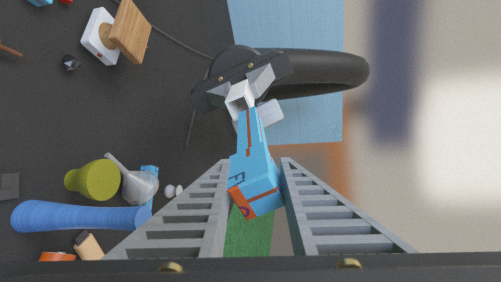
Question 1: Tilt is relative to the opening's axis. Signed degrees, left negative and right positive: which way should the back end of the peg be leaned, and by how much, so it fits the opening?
-3.2°

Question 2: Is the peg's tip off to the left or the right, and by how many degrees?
The left, 3.2°

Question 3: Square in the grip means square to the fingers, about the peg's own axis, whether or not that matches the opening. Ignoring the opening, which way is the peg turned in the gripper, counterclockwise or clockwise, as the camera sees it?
It's turned counterclockwise in the gripper.

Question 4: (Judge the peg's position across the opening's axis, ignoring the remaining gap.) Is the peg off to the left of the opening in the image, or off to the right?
It's off to the right.

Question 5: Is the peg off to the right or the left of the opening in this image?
The right

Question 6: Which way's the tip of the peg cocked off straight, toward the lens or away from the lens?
Toward

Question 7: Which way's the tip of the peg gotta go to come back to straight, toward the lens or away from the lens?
Away

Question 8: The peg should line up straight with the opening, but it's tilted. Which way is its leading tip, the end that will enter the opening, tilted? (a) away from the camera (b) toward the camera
b

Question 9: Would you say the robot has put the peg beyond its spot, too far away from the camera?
Yes

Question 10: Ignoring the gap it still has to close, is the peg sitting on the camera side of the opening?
No

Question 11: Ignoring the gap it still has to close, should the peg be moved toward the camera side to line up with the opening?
Yes
